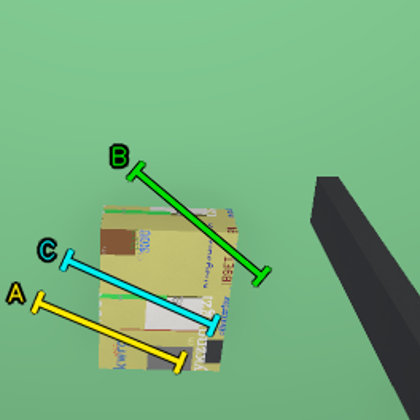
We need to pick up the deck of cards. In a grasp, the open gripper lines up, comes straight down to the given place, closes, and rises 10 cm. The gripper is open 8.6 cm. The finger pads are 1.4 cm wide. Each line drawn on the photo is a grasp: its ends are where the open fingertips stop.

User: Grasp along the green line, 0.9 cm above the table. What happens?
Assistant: It slips out as the fingers close.
